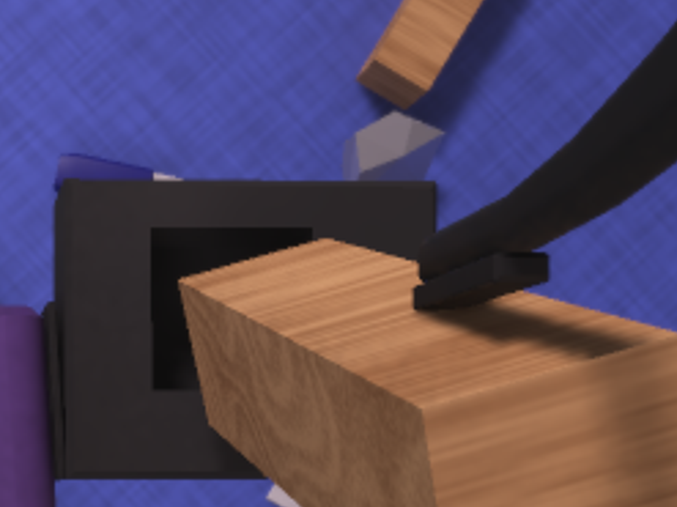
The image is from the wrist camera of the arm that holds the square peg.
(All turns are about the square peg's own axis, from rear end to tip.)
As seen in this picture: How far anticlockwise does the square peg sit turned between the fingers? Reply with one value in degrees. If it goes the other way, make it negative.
17
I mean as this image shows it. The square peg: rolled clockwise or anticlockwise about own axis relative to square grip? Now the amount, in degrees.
anticlockwise, 17 degrees
